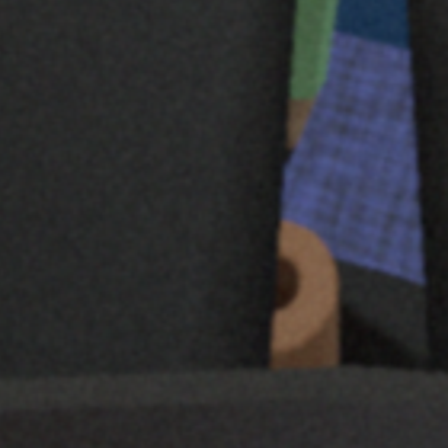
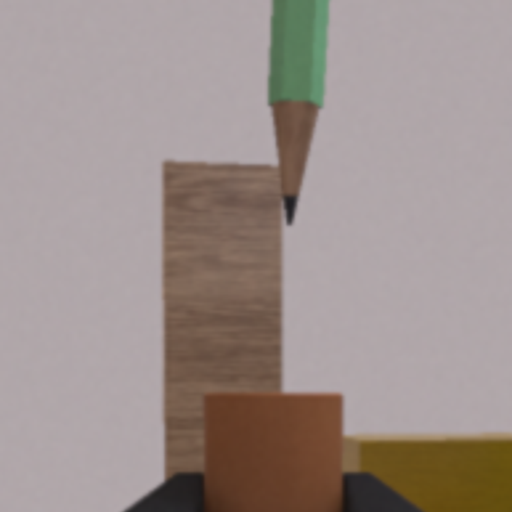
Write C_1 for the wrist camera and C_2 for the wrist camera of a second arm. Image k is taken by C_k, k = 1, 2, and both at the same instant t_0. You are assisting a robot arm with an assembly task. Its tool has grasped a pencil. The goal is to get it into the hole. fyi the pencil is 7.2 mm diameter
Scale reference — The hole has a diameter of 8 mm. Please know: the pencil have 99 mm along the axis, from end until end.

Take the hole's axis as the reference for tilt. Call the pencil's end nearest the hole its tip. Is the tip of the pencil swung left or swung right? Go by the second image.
It's swung left.
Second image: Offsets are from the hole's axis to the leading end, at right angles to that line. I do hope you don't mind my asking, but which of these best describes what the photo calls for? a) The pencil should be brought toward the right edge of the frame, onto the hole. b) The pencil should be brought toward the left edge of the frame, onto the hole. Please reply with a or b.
b
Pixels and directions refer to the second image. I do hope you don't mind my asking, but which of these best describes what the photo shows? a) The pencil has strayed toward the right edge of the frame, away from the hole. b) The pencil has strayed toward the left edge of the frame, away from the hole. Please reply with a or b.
a
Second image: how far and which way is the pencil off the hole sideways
2.1 mm right
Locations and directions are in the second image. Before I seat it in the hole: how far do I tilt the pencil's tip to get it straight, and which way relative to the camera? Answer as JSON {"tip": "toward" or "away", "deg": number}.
{"tip": "toward", "deg": 6}
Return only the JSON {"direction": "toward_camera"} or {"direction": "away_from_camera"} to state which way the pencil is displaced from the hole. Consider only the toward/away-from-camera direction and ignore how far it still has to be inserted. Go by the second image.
{"direction": "toward_camera"}
